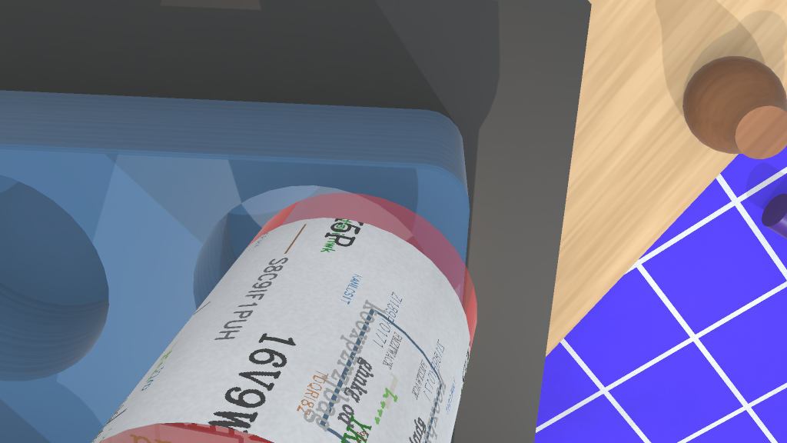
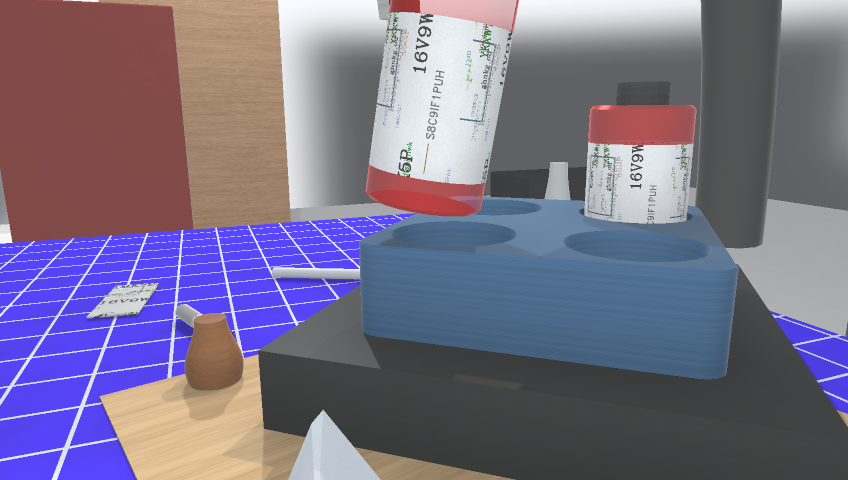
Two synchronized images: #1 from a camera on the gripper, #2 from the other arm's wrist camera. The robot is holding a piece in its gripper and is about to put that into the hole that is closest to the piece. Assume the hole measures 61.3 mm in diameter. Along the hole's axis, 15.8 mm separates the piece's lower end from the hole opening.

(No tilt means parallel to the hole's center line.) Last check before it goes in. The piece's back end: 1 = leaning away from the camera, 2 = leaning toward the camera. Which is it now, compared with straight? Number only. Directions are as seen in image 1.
1

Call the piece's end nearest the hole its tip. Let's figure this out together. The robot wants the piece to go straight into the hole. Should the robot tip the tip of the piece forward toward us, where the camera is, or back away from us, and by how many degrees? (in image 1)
Back away from us, 2 degrees.

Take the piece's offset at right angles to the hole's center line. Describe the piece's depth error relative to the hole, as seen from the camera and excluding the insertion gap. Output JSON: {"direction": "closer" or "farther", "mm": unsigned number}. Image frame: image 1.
{"direction": "closer", "mm": 11.5}

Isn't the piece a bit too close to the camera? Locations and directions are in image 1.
Yes
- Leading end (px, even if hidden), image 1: (359, 299)
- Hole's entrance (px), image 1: (314, 297)
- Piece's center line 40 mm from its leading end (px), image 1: (307, 406)
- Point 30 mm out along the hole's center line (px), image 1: (297, 366)
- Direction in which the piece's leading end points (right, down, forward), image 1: [0.20, -0.42, 0.88]
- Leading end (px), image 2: (422, 202)
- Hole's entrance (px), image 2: (453, 232)
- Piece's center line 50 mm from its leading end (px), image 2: (439, 94)
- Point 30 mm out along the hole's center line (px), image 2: (453, 171)
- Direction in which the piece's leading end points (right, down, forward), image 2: [-0.15, 0.96, 0.25]
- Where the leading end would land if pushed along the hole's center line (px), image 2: (423, 235)
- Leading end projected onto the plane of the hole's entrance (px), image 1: (364, 266)

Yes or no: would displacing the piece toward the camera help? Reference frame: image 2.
No

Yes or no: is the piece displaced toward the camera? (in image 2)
Yes

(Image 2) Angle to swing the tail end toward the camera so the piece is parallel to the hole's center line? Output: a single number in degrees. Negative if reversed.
-2

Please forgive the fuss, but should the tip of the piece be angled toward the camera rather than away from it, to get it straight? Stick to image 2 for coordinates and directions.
Yes
